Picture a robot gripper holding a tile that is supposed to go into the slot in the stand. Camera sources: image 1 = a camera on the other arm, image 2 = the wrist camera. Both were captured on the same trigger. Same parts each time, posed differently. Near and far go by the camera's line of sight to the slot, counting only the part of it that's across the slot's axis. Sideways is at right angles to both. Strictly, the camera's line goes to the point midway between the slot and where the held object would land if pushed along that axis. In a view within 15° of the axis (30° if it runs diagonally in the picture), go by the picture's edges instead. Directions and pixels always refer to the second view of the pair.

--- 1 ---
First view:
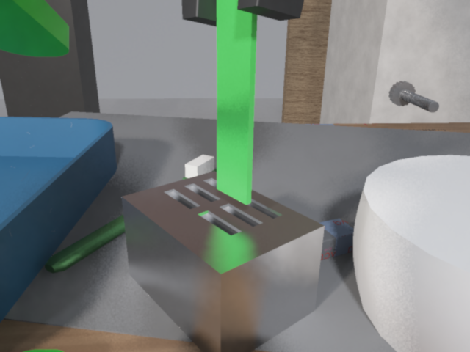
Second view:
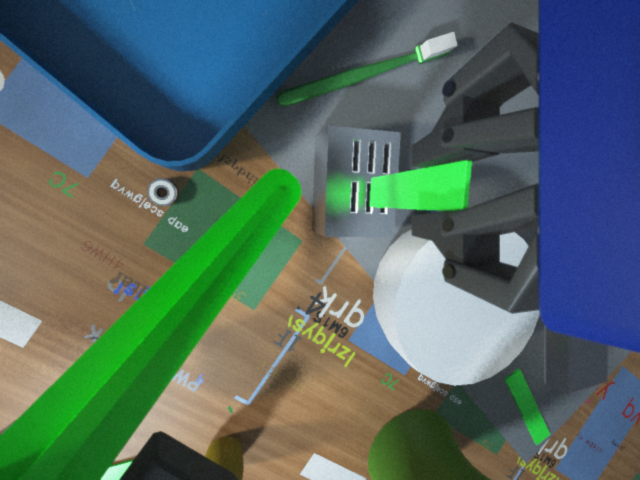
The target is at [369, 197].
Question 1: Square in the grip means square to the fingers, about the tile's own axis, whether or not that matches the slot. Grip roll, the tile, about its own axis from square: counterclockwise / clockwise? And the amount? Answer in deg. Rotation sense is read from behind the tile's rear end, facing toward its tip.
0°
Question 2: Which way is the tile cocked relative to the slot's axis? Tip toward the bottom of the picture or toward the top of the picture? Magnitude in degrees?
0°
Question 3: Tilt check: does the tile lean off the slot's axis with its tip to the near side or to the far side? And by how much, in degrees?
0°
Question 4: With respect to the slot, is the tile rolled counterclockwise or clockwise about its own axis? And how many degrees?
0°
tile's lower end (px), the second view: [372, 192]
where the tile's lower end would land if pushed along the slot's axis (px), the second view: [368, 192]
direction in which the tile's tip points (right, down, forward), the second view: [-0.22, -0.12, 0.97]

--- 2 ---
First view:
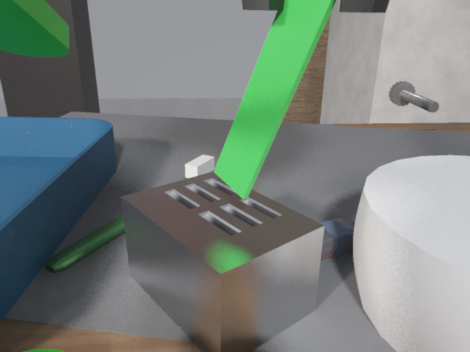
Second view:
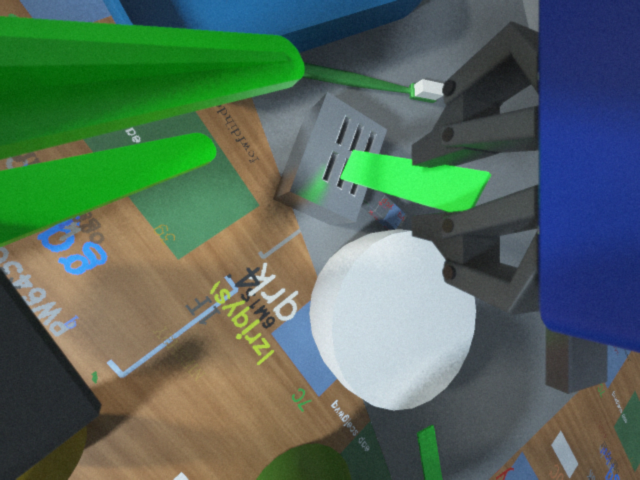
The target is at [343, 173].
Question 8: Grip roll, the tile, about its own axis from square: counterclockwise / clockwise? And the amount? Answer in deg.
clockwise, 18°
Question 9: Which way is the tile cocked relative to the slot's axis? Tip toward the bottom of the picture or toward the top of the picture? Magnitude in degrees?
up, 20°
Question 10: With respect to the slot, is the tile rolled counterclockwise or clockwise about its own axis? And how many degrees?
counterclockwise, 2°
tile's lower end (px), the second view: [348, 165]
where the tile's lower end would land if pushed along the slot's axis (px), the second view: [337, 169]
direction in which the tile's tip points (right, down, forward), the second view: [-0.47, -0.33, 0.82]

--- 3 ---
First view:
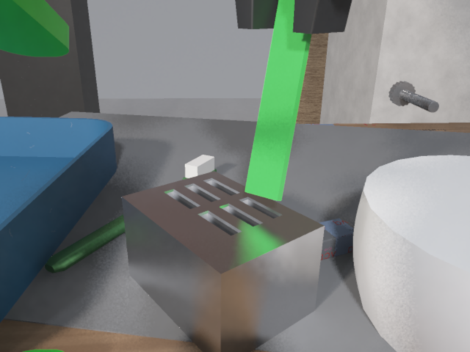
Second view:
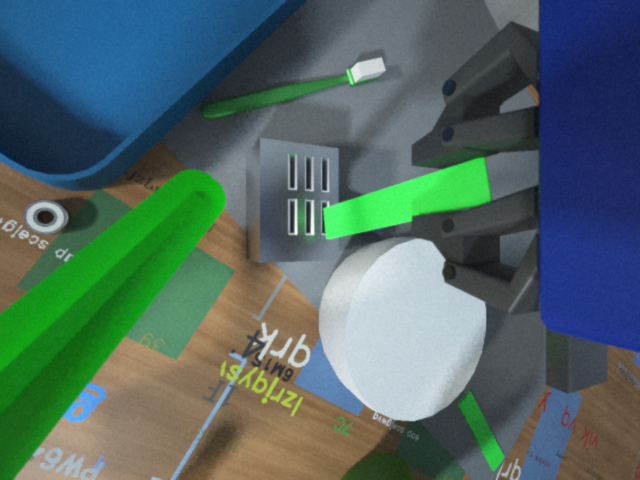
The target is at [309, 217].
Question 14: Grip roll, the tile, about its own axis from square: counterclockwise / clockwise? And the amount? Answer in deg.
clockwise, 2°
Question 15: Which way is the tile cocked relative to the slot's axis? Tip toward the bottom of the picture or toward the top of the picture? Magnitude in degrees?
down, 6°
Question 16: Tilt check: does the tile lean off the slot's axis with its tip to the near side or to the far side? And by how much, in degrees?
near side, 20°
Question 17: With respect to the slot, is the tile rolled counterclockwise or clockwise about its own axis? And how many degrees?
0°
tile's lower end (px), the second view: [326, 223]
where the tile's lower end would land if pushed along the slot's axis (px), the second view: [320, 224]
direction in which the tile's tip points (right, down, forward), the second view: [-0.68, 0.15, 0.72]

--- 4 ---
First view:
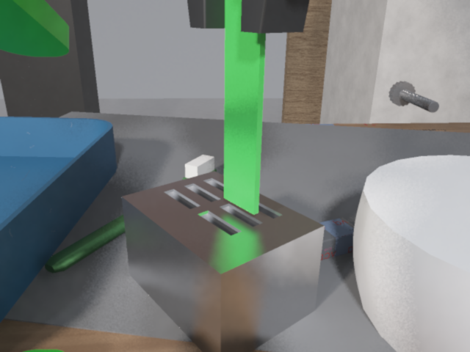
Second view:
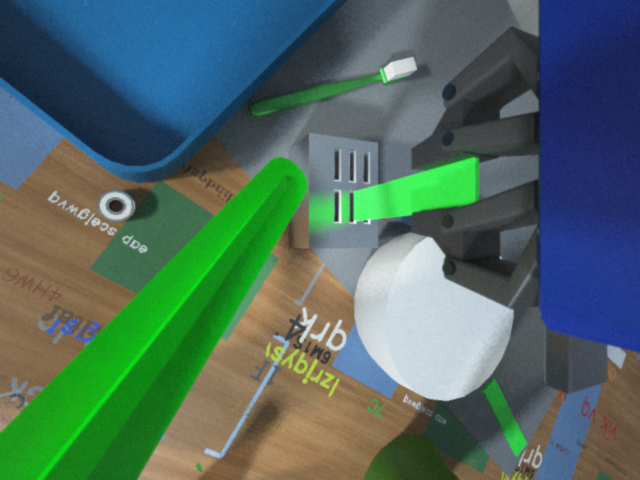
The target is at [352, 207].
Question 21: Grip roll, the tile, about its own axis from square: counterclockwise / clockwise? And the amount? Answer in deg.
0°
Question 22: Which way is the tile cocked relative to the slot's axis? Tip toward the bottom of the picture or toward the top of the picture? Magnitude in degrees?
0°
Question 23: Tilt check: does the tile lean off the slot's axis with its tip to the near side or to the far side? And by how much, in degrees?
0°
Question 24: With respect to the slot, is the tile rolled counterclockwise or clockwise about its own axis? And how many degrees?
0°
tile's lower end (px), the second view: [355, 206]
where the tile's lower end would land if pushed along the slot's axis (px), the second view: [352, 207]
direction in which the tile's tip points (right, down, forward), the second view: [-0.39, 0.00, 0.92]

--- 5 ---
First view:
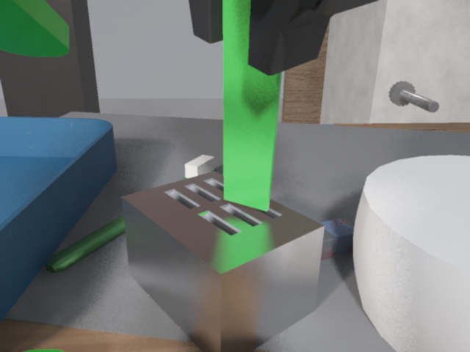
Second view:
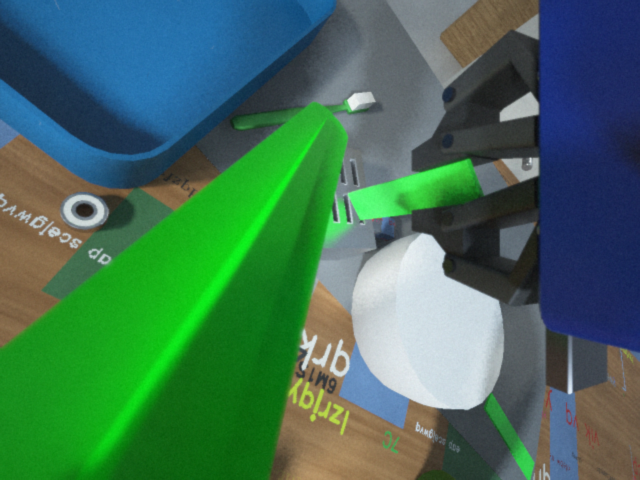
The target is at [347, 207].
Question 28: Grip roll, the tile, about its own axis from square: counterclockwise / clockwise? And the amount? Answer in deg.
counterclockwise, 30°
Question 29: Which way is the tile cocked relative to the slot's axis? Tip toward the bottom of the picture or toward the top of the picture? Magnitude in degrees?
up, 8°
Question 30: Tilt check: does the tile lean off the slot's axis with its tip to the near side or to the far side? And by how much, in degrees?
far side, 16°
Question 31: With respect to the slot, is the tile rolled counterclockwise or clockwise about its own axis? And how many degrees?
counterclockwise, 30°
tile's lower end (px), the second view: [355, 206]
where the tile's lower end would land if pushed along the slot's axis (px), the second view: [351, 208]
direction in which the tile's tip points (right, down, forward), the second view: [-0.39, 0.00, 0.92]

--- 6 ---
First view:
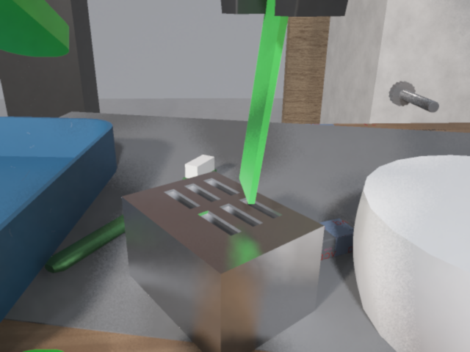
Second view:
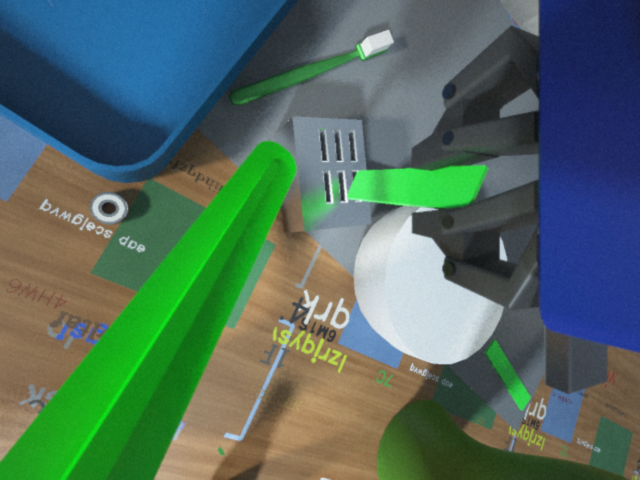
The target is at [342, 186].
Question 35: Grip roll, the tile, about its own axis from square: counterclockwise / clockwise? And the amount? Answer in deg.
clockwise, 22°
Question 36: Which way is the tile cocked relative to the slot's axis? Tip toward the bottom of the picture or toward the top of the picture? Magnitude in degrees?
up, 10°
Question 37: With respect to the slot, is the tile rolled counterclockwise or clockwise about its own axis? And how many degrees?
clockwise, 28°
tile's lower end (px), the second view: [353, 184]
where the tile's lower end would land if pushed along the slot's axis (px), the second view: [345, 187]
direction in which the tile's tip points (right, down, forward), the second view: [-0.42, -0.17, 0.89]
